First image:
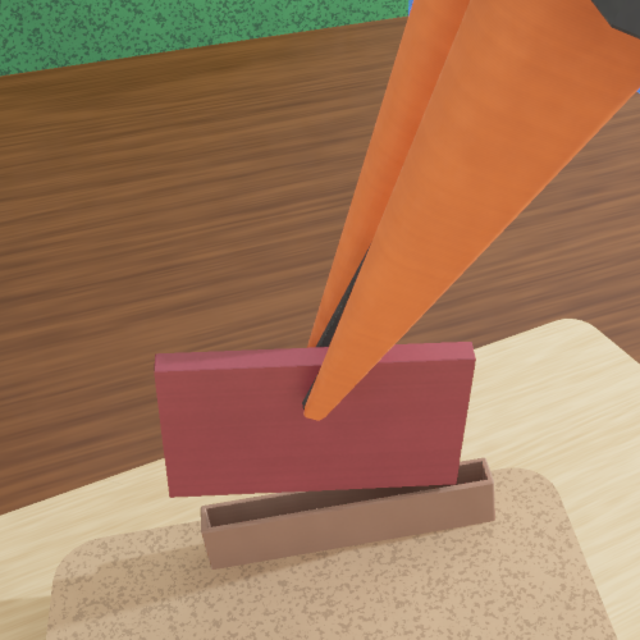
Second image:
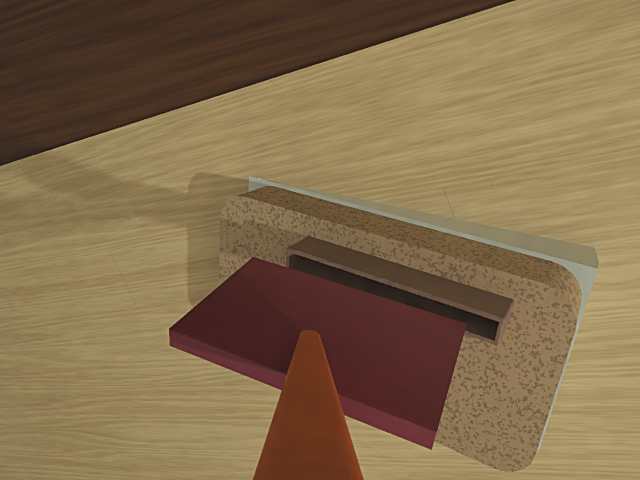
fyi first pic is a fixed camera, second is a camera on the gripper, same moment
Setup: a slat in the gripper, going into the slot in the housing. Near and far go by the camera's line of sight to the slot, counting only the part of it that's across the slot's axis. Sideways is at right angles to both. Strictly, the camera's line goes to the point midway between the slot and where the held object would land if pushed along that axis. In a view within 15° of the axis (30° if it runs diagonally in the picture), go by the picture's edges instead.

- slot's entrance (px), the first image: [345, 493]
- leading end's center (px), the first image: [313, 482]
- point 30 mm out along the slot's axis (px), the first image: [331, 403]
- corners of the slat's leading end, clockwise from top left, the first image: [170, 479], [452, 466], [456, 484], [169, 498]
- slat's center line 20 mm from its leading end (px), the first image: [314, 426]
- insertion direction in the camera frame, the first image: [0.12, 0.80, 0.58]
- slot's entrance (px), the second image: [382, 292]
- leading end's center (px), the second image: [351, 295]
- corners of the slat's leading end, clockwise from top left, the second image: [253, 256], [467, 323], [462, 338], [252, 270]
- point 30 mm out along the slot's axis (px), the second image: [336, 336]
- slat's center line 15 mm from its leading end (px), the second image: [333, 321]
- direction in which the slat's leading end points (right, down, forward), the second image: [0.39, -0.38, 0.84]
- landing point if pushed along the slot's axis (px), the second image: [361, 287]
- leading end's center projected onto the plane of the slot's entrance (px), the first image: [316, 500]
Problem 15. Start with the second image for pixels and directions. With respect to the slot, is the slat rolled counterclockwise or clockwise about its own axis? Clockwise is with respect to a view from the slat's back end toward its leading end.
clockwise
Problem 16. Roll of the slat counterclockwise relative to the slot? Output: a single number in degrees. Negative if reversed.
-2.7
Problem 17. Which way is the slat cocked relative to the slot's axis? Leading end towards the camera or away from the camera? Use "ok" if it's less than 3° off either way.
ok
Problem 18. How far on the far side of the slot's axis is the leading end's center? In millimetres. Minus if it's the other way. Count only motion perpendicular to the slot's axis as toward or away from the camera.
4.6
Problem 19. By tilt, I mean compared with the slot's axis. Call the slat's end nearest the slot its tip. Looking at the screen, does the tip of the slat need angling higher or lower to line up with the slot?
Lower
